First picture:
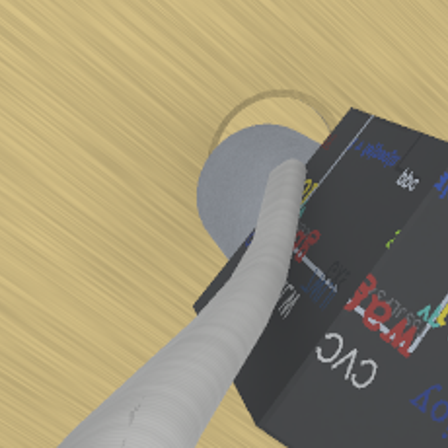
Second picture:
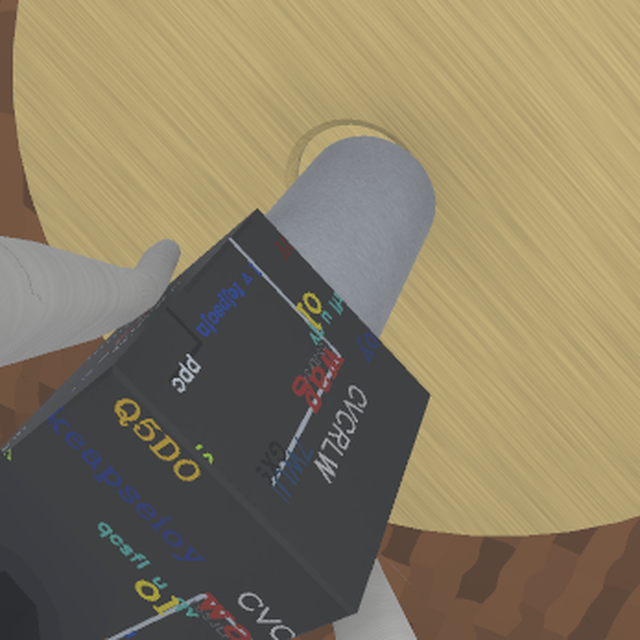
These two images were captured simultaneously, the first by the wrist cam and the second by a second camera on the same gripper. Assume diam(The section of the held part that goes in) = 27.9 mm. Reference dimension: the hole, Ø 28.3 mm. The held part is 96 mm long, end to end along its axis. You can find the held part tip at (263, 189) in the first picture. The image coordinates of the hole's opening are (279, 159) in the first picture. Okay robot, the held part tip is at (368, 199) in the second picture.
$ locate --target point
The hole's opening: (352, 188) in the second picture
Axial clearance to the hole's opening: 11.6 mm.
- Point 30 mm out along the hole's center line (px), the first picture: (319, 187)
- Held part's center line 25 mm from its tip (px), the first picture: (296, 217)
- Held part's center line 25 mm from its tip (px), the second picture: (332, 255)
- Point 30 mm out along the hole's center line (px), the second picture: (308, 249)
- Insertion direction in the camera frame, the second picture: [0.34, -0.44, 0.83]
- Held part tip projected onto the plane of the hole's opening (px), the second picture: (382, 178)
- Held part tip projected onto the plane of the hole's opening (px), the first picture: (250, 178)

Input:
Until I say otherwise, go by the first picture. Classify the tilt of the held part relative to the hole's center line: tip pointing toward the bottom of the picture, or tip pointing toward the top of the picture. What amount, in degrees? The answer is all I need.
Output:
0°

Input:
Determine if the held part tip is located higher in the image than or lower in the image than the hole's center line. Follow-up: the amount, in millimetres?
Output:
3.7 mm lower

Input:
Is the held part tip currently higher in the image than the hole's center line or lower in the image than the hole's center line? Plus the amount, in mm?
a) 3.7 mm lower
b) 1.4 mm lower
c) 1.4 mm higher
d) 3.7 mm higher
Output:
a

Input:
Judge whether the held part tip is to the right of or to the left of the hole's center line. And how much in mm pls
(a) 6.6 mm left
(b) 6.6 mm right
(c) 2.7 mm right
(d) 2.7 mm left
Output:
a

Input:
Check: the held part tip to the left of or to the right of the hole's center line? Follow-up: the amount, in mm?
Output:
6.6 mm left

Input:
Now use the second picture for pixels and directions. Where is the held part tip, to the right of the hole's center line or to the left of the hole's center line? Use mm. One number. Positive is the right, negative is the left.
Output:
6.7

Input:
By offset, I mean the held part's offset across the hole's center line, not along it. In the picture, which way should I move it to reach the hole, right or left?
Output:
left
